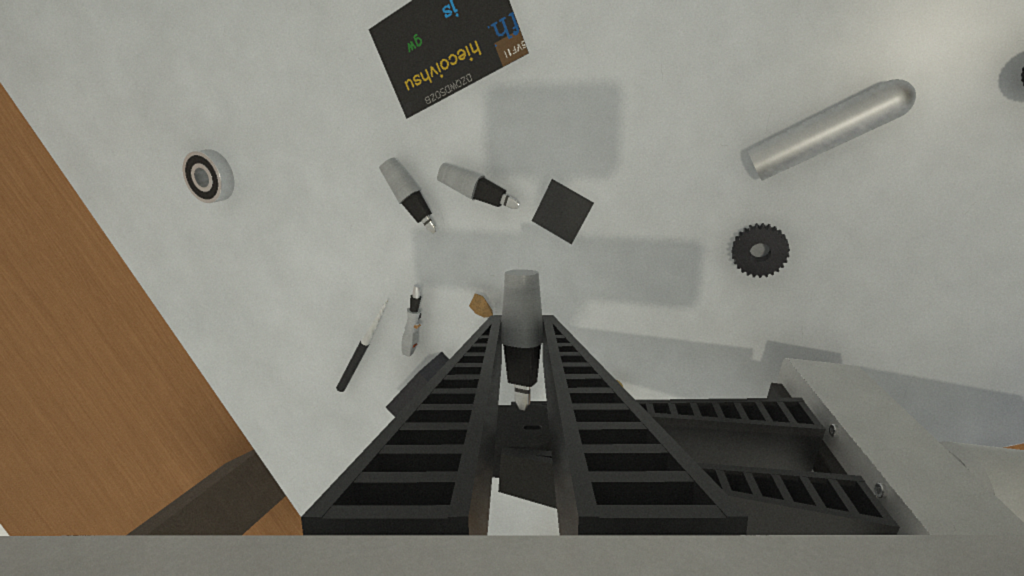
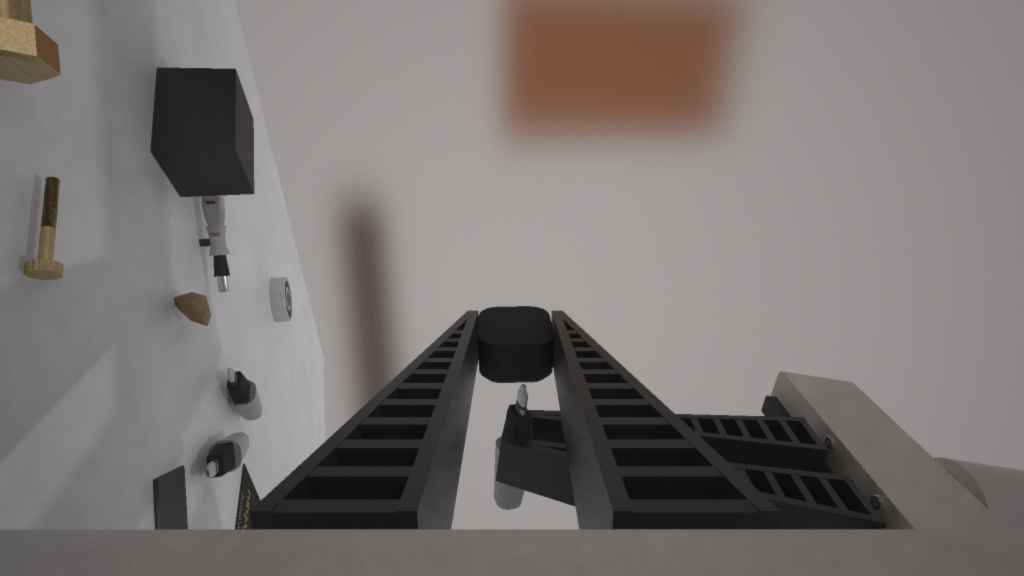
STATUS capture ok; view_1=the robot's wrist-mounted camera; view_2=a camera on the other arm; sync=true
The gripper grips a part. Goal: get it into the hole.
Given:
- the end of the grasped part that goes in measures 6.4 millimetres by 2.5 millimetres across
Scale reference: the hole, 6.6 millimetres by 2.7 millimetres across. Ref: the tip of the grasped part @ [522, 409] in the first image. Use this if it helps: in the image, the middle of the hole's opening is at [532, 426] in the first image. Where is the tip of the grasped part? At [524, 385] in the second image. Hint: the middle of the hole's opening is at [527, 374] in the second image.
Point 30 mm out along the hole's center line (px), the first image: [525, 354]
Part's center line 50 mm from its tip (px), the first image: [521, 277]
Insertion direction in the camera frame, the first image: [0.09, 0.94, 0.33]
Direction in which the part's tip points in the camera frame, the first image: [0.01, 0.97, 0.23]
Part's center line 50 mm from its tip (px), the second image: [508, 495]
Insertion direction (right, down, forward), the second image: [0.01, -0.92, -0.40]
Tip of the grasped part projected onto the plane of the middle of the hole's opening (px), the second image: [524, 369]
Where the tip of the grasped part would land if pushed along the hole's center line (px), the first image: [524, 425]
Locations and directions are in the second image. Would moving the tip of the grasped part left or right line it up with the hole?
Right
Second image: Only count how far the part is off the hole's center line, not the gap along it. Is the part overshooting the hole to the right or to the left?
left
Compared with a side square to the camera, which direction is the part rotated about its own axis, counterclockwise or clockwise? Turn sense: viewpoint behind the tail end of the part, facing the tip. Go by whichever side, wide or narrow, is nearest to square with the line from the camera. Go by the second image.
Clockwise
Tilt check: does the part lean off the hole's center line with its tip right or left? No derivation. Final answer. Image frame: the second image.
Right
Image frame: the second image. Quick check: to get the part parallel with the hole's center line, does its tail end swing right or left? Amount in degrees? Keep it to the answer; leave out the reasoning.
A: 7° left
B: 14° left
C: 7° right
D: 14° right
C
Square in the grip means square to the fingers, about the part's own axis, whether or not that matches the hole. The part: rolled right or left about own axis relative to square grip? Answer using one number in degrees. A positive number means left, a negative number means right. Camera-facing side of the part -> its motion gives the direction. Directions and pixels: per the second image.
-27
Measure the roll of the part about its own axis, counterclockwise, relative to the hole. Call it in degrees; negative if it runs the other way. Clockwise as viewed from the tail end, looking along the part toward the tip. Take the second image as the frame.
-19
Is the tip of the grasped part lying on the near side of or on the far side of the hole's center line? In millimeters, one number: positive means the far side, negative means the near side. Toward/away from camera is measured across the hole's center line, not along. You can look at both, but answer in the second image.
3
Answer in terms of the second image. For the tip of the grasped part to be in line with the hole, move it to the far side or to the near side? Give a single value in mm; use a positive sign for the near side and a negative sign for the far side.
3
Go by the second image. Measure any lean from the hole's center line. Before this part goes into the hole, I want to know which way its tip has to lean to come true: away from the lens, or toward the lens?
Toward the lens
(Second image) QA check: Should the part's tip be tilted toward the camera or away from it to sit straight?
The tip should be tilted 4° toward the camera.
